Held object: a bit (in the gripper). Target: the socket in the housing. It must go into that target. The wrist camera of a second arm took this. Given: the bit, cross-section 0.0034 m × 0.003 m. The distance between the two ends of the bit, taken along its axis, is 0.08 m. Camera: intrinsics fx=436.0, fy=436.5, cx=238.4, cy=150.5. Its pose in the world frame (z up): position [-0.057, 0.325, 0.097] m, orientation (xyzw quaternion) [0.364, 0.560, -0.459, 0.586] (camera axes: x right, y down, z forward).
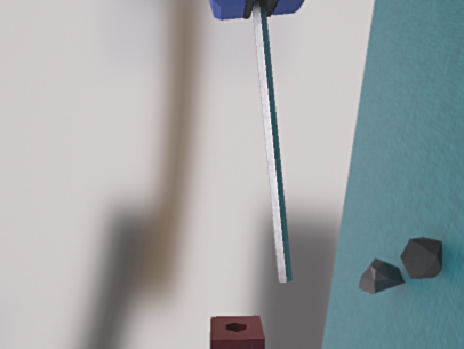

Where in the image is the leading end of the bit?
(285, 280)

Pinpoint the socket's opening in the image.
(236, 326)

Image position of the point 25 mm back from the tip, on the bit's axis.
(275, 171)

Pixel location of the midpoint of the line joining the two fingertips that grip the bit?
(259, 10)

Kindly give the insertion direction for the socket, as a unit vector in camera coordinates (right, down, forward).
[0.00, 1.00, 0.02]

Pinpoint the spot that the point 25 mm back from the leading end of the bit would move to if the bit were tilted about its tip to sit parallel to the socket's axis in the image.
(286, 171)

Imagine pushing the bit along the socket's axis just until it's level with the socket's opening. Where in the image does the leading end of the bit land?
(285, 290)

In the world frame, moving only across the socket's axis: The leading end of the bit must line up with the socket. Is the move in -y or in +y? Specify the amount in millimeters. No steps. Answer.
20 mm +y

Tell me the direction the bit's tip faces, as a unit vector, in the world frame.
[0.95, 0.25, -0.18]

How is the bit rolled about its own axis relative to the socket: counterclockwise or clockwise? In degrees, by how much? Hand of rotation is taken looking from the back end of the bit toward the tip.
Hard to tell from this view: somewhere between 27.0° clockwise and 7.0° counterclockwise. I'd look again from closer, or from another side.

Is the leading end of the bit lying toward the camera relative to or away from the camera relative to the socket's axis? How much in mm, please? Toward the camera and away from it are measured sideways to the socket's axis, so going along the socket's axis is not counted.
20 mm away

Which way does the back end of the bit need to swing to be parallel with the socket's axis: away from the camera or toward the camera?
away

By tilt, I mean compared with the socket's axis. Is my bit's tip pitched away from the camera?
Yes.

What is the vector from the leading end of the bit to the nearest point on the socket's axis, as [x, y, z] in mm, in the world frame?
[-5.5, 20.0, 8.9]

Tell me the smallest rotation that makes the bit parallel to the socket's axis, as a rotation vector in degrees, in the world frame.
[2, -5, 3]

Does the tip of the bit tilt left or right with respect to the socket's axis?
right

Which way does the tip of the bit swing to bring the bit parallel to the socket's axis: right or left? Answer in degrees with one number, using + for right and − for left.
-5.8
